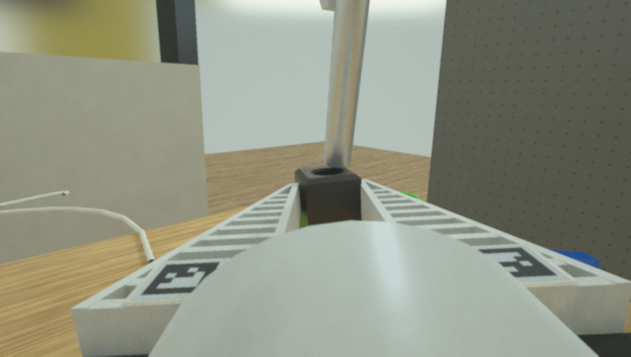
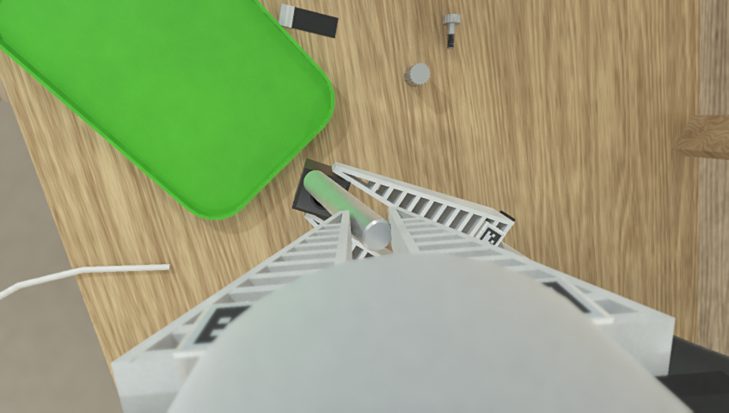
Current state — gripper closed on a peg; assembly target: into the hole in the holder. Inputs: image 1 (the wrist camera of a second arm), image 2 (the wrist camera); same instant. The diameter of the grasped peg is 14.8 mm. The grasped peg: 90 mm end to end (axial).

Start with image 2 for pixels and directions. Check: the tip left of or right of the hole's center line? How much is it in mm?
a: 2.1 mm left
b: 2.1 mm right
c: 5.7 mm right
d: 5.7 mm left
d

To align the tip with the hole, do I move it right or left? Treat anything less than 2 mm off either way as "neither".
right

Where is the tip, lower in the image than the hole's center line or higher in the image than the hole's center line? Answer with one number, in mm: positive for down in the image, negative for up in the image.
-10.3

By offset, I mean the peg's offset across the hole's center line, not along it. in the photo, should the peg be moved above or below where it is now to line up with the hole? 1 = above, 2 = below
2

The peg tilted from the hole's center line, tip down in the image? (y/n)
no

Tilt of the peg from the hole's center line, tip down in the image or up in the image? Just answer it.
up

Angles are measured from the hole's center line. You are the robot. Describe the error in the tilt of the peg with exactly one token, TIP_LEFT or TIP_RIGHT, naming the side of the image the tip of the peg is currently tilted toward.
TIP_LEFT

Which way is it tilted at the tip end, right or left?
left
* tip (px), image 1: (337, 162)
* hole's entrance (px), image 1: (327, 171)
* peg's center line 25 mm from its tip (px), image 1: (341, 118)
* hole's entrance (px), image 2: (324, 196)
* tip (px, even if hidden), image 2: (314, 181)
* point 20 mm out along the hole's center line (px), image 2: (324, 204)
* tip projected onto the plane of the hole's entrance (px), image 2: (314, 180)
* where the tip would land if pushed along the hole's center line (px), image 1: (337, 166)

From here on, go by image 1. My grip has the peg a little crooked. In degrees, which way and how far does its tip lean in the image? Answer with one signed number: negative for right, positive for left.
6.6°

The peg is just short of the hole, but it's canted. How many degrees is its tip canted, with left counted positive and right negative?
+6.6°
